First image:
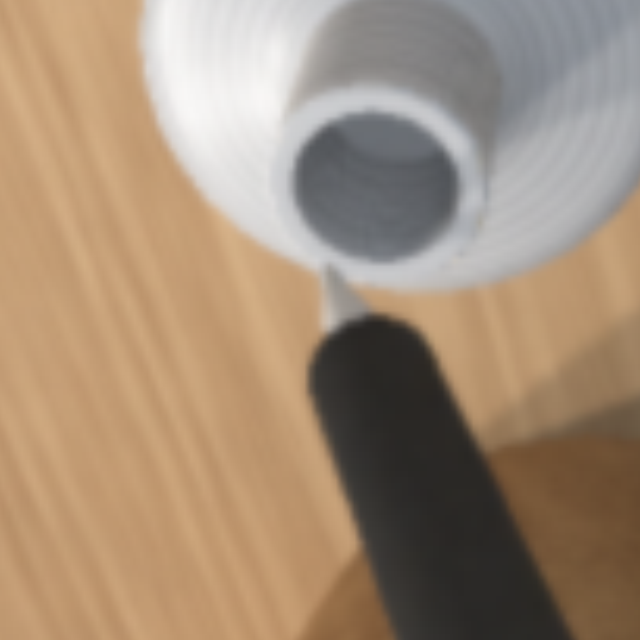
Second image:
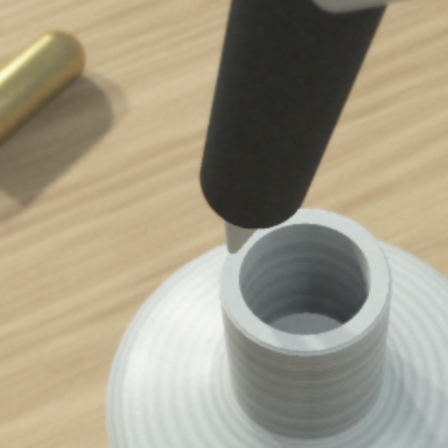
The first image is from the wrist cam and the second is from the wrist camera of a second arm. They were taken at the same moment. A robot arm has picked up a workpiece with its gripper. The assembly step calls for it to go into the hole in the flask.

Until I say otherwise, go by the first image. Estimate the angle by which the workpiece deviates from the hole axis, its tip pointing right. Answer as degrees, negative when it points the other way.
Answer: -15
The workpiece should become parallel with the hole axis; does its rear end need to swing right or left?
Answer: Left
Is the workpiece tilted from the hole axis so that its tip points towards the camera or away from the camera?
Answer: Away
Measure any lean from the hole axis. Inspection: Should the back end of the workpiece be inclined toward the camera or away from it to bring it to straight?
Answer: The back end should be inclined 10° away from the camera.
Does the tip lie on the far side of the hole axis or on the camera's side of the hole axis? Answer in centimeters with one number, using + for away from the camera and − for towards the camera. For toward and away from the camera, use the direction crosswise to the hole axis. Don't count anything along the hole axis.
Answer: 0.80
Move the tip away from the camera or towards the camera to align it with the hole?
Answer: Towards
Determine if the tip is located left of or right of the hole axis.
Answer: Left
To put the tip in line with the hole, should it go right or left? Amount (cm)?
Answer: 0.24 cm right
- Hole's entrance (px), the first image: (376,187)
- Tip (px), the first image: (328,271)
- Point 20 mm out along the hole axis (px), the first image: (349,307)
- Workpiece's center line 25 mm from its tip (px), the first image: (382,400)
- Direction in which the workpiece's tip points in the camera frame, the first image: [-0.12, -0.23, 0.97]
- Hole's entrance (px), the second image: (304,277)
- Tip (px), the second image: (232,248)
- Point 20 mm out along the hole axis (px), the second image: (303,164)
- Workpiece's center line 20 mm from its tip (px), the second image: (253,180)
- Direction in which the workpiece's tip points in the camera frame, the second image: [-0.10, 0.37, 0.92]
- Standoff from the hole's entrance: 0.18 cm
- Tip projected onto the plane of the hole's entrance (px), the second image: (233,257)
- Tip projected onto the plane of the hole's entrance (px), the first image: (330,260)
